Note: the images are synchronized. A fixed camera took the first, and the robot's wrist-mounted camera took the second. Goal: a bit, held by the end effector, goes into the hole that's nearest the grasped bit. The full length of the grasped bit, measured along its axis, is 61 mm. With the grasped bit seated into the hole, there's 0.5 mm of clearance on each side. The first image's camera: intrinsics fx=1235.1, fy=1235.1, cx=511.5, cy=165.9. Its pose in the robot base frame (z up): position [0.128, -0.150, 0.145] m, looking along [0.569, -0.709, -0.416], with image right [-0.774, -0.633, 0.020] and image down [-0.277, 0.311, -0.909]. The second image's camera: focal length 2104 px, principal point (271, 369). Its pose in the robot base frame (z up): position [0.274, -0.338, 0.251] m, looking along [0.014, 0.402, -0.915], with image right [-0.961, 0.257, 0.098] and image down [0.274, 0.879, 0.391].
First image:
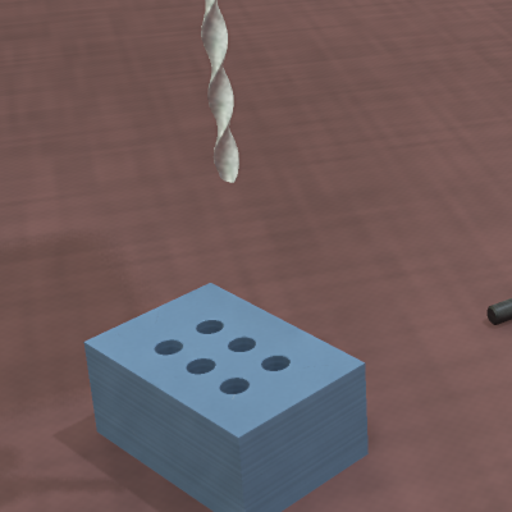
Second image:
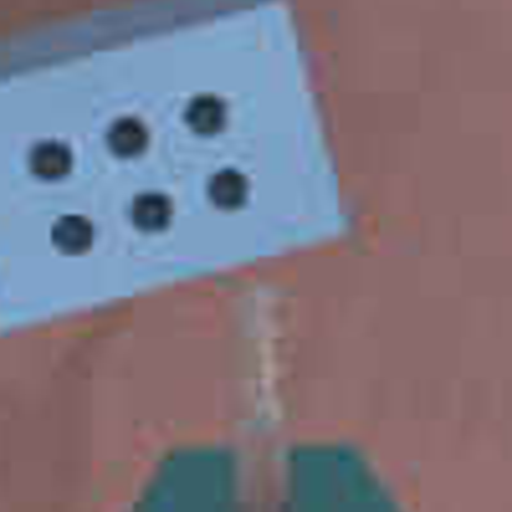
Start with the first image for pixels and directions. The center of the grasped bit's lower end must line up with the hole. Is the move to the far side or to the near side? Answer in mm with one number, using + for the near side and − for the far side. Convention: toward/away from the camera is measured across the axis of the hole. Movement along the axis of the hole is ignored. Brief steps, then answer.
The first image: leading end at (228, 178), hole at (234, 385)
The second image: leading end at (256, 294), hole at (227, 190)
Let g be the gap along the axis, d the offset away from the first image's camera, and s the offset to the right in the first image
s ≈ 1.9 mm
In the first image it looks 32.8 mm out along the axis: 0.83 g + 0.56 d = 32.8
In the second image it looks 0.2 mm across the axis (right is positive): -0.82 d + 0.57 s = 0.2
Solving: g = 38.8 mm, d = 1.1 mm
Answer: 1.1
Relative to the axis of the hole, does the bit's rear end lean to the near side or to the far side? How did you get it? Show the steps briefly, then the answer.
If it were straight, the bit would be seen about 65° from end-on
It's seen about 70° from end-on
Its rear end leans 70 - 65 = 5° to the far side, so its leading end points to the near side
Answer: far side
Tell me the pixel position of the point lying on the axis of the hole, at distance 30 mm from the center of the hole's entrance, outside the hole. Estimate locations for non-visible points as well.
(221, 231)
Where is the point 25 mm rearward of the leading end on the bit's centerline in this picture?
(213, 27)
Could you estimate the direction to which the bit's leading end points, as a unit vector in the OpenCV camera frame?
[0.01, 0.94, 0.34]
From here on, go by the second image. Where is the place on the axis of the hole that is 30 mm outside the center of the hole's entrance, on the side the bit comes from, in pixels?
(250, 282)
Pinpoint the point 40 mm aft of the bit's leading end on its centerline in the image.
(261, 463)
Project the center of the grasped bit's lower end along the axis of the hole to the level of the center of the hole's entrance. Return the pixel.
(225, 173)
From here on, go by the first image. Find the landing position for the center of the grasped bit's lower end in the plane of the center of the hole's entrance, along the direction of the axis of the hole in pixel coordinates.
(245, 380)
